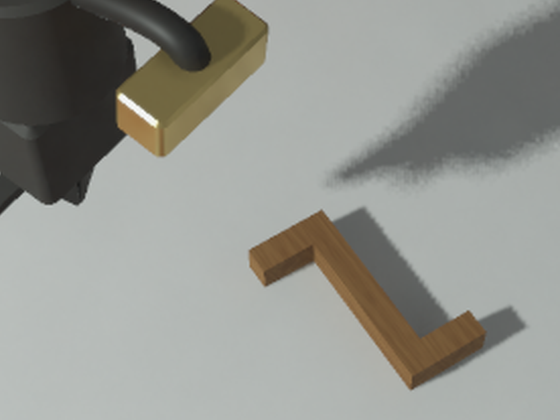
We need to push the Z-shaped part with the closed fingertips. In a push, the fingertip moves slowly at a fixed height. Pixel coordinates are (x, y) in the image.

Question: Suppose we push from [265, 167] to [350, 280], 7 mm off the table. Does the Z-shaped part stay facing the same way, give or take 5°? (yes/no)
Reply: yes
